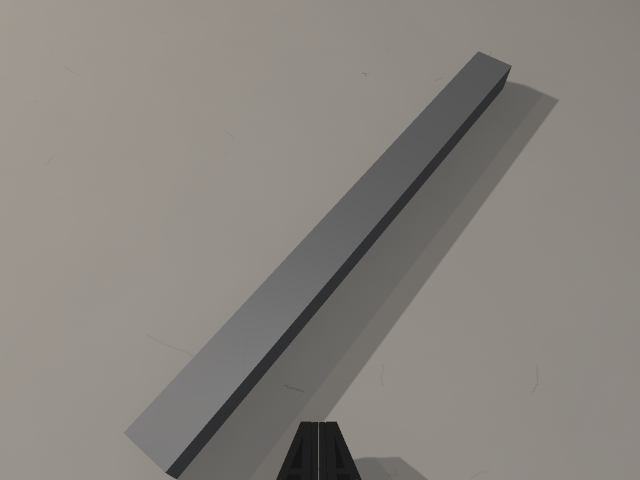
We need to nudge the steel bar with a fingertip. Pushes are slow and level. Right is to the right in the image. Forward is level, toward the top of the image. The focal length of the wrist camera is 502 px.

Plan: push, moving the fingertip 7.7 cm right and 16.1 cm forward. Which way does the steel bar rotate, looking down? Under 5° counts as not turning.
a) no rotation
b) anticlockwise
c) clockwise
a

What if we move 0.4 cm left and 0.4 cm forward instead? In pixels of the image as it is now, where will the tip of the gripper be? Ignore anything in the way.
(307, 427)
